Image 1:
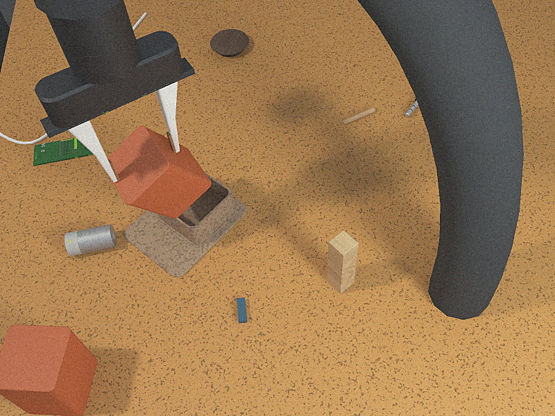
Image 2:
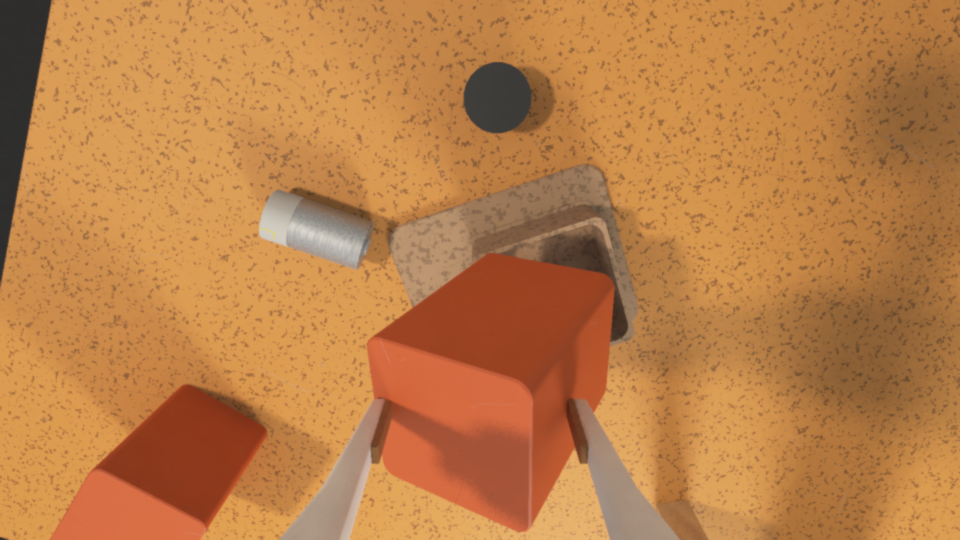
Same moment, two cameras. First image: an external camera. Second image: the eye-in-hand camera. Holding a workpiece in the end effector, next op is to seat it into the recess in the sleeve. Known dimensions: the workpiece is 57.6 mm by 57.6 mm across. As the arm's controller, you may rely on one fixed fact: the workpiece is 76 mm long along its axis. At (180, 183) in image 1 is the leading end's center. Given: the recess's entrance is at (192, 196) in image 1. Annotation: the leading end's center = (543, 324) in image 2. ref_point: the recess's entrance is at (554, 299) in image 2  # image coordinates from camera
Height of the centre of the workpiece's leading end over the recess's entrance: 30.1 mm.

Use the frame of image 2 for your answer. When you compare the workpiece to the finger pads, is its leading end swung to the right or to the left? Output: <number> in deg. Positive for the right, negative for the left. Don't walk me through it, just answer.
+30

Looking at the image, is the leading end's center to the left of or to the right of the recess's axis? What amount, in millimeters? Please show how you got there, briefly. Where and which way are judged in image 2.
Leading end at (543, 324), recess at (554, 299)
Gap along the axis ≈ 30.1 mm
Pushed straight in, it lands at (536, 299)
Its miss has a component of 17.2 px to the left
Scale that way ≈ 2.1 px/mm
Offset = 17.2 / 2.1 = 8.2 mm
Final answer: 8.2 mm left

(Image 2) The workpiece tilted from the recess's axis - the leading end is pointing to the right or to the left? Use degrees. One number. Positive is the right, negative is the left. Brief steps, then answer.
Leading end at (543, 324)
50 mm back along its center line: (486, 389)
If it were straight, that would be at (561, 383)
The difference has a component of 73.9 px to the left
At about 2.92 px/mm, that's 73.9 / 2.92 = 25.3 mm
Its back end leans asin(25.3 / 50) = 30° that way, so its leading end points to the right
Final answer: +30

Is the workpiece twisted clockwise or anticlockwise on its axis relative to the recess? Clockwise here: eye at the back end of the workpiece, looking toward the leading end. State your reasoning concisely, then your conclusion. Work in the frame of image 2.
Across its leading end, its midline runs from (485, 310) to (609, 340)
Matched to the recess, that would run from (489, 328) to (606, 319)
So it's rolled about 19° clockwise
Final answer: clockwise

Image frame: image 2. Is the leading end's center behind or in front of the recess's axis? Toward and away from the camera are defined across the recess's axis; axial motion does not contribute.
in front

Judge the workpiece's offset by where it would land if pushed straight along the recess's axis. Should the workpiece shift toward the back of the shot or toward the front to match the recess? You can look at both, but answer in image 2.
Toward the back
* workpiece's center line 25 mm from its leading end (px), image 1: (166, 177)
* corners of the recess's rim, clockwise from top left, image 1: (154, 200), (192, 166), (231, 192), (192, 228)
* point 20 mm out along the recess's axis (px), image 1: (189, 185)
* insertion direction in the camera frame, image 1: [0.06, 0.57, 0.82]
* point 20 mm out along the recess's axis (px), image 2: (560, 315)
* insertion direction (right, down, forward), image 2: [0.00, -0.30, 0.95]
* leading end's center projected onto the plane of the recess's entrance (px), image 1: (185, 199)

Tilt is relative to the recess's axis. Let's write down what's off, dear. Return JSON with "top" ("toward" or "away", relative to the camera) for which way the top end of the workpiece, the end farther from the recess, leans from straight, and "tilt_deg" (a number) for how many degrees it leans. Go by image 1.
{"top": "toward", "tilt_deg": 15}

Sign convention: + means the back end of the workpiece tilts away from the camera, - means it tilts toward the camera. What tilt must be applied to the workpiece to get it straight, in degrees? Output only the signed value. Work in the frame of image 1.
+15
